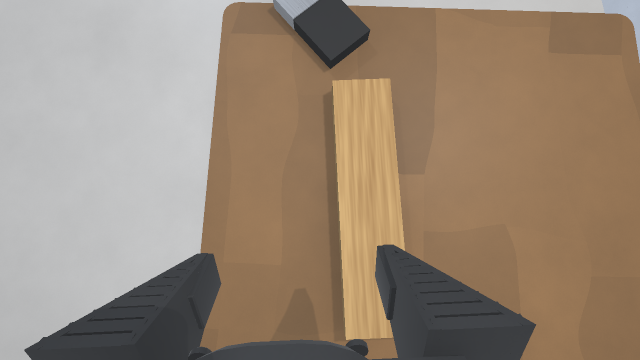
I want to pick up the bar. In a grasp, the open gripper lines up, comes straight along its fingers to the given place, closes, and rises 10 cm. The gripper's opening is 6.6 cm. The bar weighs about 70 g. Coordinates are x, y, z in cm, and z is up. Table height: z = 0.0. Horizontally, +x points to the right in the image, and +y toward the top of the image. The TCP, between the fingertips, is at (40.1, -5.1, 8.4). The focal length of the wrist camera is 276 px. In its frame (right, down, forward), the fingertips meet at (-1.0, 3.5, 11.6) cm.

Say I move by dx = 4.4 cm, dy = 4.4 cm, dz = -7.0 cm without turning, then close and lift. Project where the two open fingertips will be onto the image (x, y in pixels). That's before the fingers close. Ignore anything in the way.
(321, 185) and (416, 181)

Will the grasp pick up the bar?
Yes.
